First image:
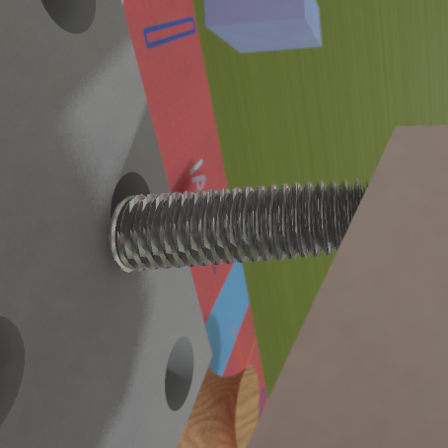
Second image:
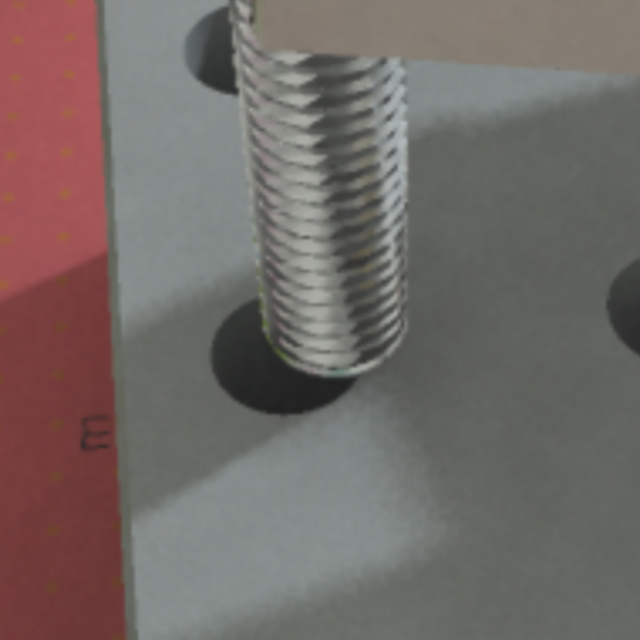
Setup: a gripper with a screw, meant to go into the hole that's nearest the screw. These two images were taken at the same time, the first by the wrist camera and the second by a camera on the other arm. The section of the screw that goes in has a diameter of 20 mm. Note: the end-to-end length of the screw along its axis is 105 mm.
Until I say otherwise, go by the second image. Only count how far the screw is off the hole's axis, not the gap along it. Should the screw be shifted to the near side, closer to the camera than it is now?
Yes

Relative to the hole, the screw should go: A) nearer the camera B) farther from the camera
A

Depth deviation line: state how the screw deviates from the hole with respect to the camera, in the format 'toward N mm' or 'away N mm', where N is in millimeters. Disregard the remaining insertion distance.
away 3.2 mm

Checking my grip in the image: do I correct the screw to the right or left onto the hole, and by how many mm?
Left, 6.7 mm

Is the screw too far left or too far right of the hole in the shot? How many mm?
Right, 6.7 mm

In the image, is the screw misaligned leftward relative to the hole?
No
